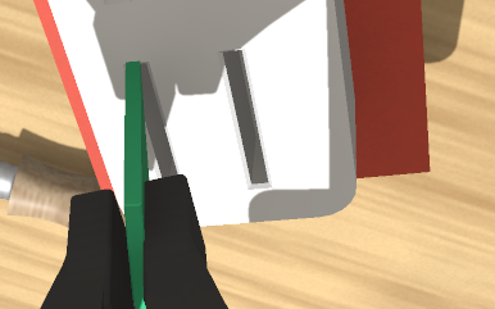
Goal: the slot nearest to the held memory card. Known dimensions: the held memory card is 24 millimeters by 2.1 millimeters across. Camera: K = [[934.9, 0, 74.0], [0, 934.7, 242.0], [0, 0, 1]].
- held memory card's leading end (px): (138, 131)
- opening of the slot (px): (156, 133)
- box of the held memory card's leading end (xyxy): [125, 60, 150, 194]
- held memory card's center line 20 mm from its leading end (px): (139, 217)
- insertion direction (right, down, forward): [0.20, -0.70, 0.69]
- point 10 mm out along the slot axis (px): (147, 176)
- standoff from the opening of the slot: 3.2 mm
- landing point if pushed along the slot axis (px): (141, 118)
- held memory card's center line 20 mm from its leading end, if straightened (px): (116, 223)

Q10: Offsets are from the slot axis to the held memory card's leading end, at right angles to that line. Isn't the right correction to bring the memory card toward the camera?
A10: No

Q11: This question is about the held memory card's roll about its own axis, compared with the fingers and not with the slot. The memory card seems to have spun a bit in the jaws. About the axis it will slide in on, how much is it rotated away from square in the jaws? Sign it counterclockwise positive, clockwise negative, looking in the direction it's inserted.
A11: -10°

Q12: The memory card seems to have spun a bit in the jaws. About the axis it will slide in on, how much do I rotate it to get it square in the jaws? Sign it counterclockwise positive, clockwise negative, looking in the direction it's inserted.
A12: 10°

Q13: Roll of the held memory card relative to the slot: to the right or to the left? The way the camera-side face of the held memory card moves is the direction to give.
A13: right

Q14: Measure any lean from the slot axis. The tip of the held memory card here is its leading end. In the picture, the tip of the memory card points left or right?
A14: left

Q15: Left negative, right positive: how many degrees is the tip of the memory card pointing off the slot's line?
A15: -8°

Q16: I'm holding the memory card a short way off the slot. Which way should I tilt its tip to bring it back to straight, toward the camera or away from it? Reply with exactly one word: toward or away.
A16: toward
